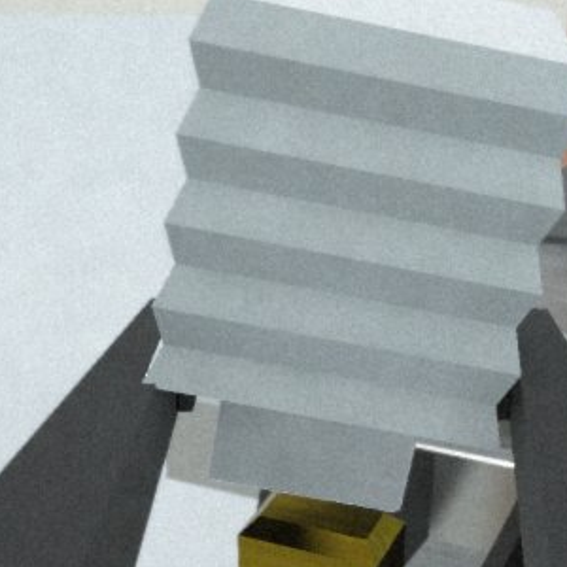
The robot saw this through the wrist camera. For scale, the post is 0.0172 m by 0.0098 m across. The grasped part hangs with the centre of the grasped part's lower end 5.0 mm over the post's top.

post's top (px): (322, 514)
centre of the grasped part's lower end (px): (308, 466)
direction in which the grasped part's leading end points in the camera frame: [-0.19, 0.89, 0.42]
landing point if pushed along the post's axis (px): (308, 502)
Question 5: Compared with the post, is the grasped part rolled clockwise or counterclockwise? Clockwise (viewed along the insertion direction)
counterclockwise
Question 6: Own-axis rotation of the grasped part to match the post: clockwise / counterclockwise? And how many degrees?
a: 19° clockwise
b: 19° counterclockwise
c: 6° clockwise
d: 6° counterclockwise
a
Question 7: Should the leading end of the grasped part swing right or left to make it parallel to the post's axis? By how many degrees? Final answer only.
right, 10°
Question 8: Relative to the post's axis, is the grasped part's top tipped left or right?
right
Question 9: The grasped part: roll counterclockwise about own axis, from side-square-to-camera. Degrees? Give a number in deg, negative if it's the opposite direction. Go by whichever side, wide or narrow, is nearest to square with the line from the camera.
2
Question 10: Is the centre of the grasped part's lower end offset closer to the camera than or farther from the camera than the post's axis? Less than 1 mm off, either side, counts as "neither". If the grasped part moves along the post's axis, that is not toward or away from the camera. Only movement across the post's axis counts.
farther
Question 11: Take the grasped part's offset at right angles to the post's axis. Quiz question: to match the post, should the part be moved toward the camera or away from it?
Toward it
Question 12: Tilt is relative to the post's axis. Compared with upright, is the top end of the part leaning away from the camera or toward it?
away
